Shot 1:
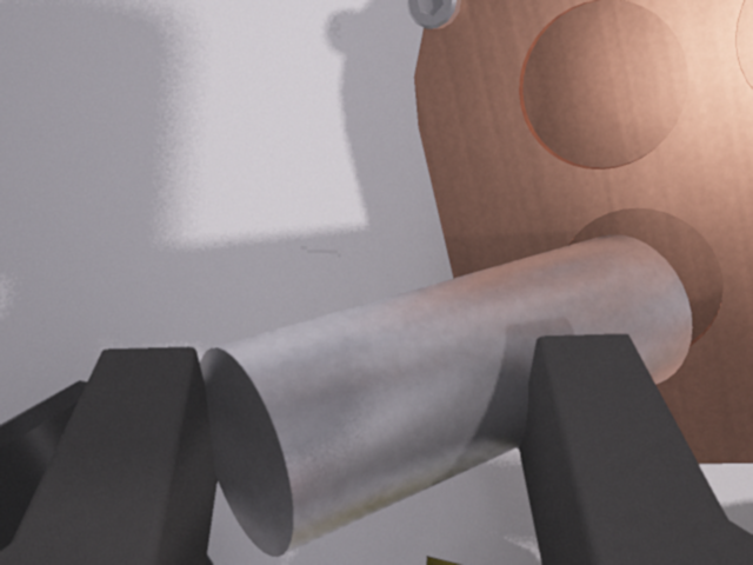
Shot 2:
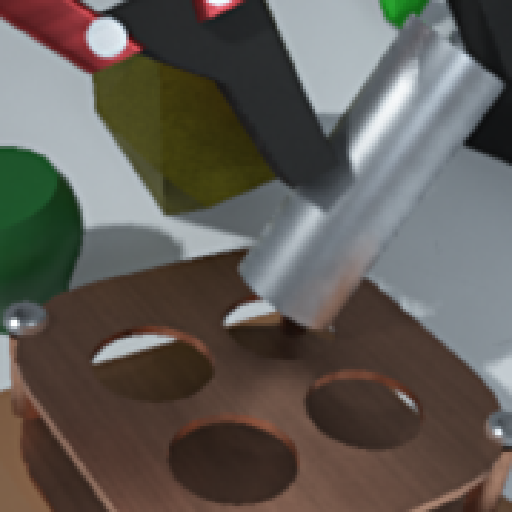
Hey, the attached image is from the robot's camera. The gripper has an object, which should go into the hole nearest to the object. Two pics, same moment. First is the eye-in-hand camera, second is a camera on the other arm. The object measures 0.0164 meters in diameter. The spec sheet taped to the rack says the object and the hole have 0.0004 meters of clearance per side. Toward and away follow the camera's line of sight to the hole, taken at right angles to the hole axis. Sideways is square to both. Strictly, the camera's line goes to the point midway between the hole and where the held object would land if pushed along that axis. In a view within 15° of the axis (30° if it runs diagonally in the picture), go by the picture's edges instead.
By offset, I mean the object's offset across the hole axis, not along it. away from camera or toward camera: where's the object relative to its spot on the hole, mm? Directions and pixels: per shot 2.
away from camera, 1.8 mm
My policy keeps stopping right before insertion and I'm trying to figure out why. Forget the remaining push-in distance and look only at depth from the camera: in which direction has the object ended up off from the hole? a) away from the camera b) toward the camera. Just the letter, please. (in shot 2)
a
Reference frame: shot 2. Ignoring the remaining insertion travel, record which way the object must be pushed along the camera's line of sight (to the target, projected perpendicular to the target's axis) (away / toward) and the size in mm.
Toward, 1.8 mm
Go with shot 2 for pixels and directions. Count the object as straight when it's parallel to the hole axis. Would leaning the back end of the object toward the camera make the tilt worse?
No
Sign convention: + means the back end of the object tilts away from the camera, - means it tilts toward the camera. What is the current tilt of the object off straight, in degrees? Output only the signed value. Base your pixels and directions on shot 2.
+16
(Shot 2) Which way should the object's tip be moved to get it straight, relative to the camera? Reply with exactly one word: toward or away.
away
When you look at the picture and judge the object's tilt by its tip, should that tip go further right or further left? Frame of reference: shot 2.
The tip should go further right.
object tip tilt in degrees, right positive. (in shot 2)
-26
